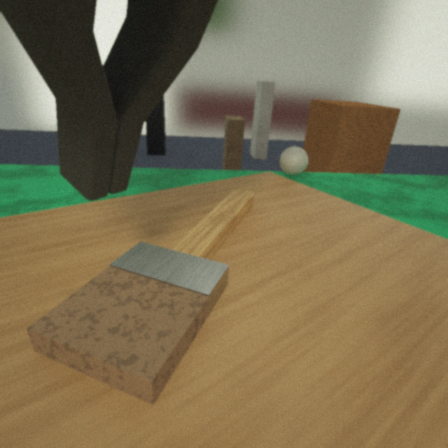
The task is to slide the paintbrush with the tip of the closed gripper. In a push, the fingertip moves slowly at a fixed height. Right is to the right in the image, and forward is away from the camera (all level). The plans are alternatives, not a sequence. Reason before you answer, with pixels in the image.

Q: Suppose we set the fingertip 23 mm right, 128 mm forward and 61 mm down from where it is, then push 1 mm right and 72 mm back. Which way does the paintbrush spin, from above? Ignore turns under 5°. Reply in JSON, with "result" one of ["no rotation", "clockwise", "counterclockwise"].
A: Center of mass: (182, 262)
Path: (195, 204) to (187, 252)
Looking along the push, its line passes 2 mm left of the center of mass.
The fingertip meets that side 68° from head-on, so it slides along it, and the force ends up left of the center of mass.
That turns it clockwise.
Answer: {"result": "clockwise"}

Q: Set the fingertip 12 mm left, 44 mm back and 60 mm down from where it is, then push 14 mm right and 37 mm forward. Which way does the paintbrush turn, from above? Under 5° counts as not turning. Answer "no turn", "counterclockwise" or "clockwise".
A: Center of mass: (182, 262)
Path: (20, 431) to (115, 331)
The line of the push goes through the center of mass.
That leaves almost no lever to turn it.
Answer: no turn

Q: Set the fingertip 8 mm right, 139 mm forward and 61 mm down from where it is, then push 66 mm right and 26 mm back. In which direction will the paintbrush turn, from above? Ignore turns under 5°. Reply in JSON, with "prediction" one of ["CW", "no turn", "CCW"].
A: Center of mass: (182, 262)
Path: (179, 198) to (261, 215)
Looking along the push, its line passes 82 mm left of the center of mass.
Pushing on the left turns it clockwise.
Answer: {"prediction": "CW"}

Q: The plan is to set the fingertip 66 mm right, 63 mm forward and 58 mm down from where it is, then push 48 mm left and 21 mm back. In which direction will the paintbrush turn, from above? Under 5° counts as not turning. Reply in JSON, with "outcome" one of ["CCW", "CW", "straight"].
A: Center of mass: (182, 262)
Path: (257, 246) to (172, 262)
Looking along the push, its line passes 2 mm left of the center of mass.
That leaves almost no lever to turn it.
Answer: {"outcome": "straight"}
